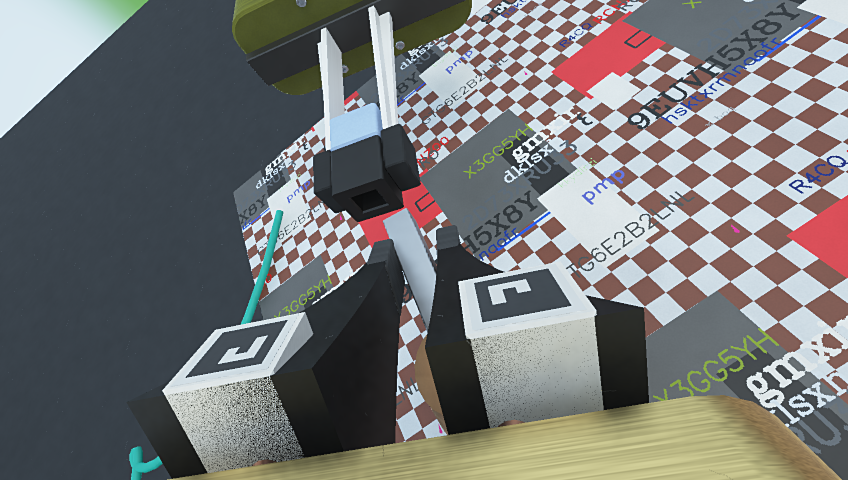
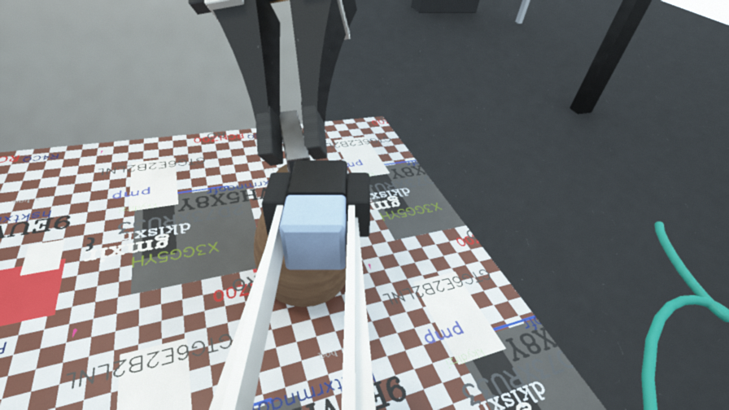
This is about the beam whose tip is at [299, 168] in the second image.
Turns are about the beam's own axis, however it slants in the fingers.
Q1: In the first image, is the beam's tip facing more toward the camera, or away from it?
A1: away
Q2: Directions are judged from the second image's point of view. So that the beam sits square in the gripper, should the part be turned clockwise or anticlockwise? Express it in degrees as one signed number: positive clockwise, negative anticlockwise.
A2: -9
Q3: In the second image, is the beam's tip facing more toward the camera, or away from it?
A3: toward
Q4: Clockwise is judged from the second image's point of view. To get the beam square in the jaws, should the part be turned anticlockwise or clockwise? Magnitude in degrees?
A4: 9° anticlockwise
